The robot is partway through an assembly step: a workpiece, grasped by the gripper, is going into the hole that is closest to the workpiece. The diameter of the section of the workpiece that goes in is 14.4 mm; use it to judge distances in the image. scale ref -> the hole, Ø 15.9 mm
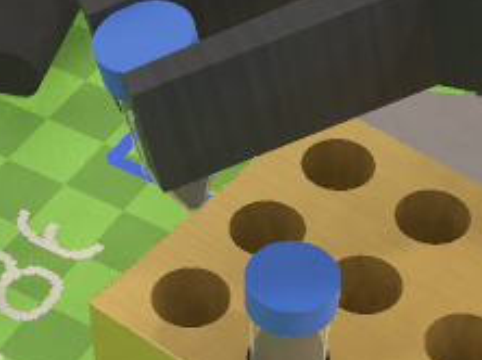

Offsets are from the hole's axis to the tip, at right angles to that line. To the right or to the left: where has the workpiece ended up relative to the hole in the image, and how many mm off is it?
To the right, 1 mm
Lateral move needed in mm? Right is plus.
-1 mm
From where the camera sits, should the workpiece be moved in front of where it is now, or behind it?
in front
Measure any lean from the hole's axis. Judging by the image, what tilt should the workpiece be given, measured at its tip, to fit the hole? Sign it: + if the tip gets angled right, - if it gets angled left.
-11°
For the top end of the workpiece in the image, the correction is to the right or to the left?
right
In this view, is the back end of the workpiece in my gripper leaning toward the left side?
Yes
